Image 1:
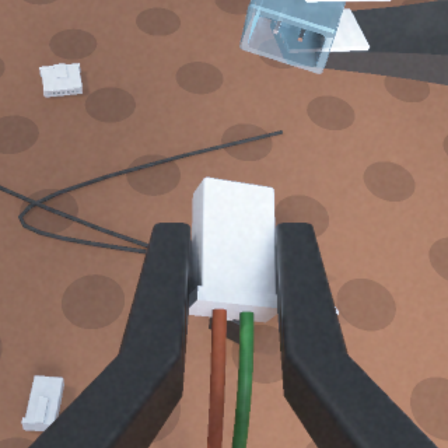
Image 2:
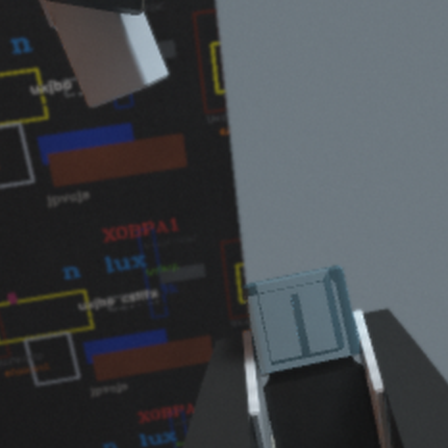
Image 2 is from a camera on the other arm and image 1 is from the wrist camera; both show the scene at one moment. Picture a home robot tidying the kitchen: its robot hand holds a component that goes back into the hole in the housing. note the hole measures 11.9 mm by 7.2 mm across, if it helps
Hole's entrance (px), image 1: (285, 41)
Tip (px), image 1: (233, 190)
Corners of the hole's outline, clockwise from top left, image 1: (254, 13), (326, 36), (315, 68), (246, 46)
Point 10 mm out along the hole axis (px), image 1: (270, 82)
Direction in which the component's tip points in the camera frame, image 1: [0.00, -0.88, 0.47]
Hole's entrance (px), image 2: (290, 281)
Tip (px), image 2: (130, 92)
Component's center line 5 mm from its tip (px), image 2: (112, 46)
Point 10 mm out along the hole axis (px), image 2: (271, 186)
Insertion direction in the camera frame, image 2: [0.20, 0.97, -0.13]
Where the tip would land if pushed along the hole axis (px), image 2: (172, 306)
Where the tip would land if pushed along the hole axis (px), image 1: (268, 92)

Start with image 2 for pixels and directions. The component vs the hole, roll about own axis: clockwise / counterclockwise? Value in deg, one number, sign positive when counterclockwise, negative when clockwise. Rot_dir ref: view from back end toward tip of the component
-12

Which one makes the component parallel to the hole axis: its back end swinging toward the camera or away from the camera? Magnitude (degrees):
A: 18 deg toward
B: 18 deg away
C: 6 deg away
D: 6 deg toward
B

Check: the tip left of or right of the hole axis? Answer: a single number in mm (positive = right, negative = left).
-12

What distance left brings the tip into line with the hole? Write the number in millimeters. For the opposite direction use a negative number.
-12

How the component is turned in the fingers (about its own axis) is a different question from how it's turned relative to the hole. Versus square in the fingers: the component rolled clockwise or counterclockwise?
Clockwise

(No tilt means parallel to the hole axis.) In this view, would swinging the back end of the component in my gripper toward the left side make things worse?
Yes

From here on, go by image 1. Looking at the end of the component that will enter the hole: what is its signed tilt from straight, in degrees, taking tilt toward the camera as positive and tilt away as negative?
10°
